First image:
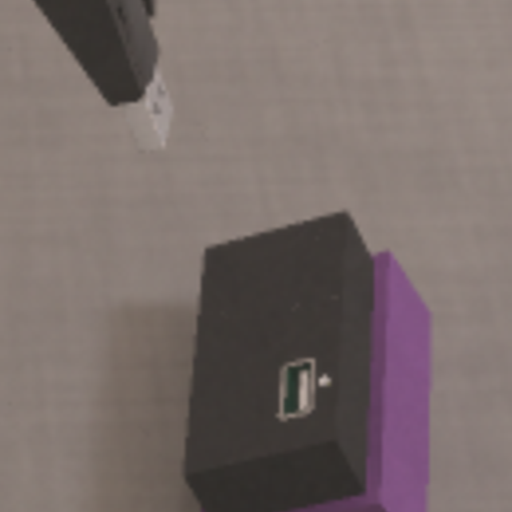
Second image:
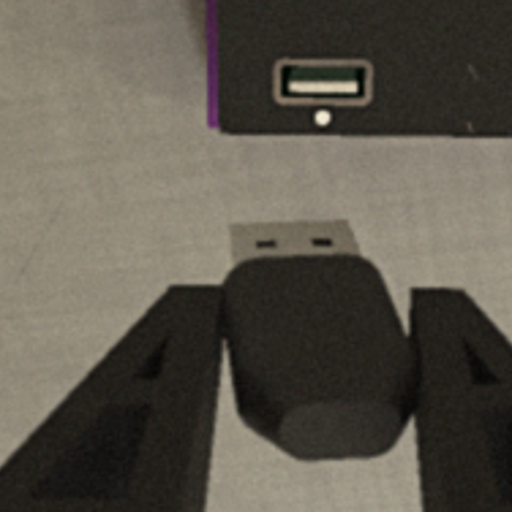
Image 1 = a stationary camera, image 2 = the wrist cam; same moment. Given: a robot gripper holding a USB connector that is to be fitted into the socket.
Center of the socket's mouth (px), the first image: (297,388)
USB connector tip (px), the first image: (156,131)
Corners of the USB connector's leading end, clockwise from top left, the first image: (148,114), (173,108), (164,148), (139,154)
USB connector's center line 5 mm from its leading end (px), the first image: (147,106)
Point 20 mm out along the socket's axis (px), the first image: (255,314)
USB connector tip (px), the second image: (287,241)
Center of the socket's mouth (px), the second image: (323,82)
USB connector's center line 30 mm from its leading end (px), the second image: (329,390)
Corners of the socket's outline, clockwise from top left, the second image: (280,65), (365,66), (365,98), (280,97)
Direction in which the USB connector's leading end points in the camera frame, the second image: [-0.12, -0.44, 0.89]
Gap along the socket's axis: 67.9 mm
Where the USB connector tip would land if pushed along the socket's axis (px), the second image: (299,93)
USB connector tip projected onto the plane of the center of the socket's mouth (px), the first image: (305,400)

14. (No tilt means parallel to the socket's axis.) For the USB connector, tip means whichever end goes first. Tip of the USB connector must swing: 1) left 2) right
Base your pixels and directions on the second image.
2

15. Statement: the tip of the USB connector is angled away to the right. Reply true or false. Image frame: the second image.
false

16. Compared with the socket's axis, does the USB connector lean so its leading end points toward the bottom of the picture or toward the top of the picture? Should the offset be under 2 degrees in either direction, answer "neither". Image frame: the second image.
Up

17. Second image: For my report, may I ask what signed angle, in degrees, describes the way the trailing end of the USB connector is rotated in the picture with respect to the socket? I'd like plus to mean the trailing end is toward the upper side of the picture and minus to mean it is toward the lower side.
-5°

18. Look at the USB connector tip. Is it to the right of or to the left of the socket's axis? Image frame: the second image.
Left

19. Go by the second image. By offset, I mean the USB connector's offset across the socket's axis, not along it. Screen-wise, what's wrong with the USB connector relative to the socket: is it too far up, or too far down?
It's too far down on the screen.

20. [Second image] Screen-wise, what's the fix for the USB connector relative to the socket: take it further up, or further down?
Take it further up on the screen.
